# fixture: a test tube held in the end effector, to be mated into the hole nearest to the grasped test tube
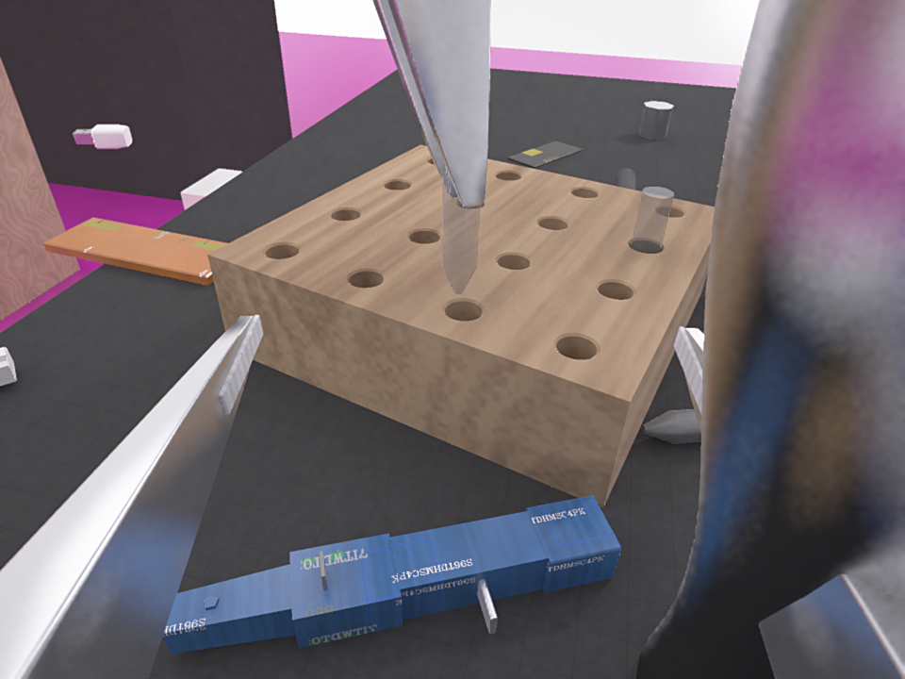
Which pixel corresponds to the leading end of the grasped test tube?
(458, 292)
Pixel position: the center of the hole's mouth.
(463, 309)
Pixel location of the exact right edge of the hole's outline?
(482, 309)
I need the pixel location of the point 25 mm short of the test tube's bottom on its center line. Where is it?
(461, 212)
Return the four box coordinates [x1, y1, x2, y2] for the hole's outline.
[445, 299, 482, 319]
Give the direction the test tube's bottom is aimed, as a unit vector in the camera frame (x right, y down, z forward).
[-0.02, 0.81, 0.58]
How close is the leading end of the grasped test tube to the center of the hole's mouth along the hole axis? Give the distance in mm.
3.1 mm
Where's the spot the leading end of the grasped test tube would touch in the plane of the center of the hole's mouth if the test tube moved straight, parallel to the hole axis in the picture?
(458, 301)
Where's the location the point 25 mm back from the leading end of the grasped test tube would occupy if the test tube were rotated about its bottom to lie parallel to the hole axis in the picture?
(461, 212)
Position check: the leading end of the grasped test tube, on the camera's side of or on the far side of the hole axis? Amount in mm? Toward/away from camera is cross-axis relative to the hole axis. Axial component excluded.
far side, 4.3 mm
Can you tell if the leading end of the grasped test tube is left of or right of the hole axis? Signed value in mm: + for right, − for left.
-1.7
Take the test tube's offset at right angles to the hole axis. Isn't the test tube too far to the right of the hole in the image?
No
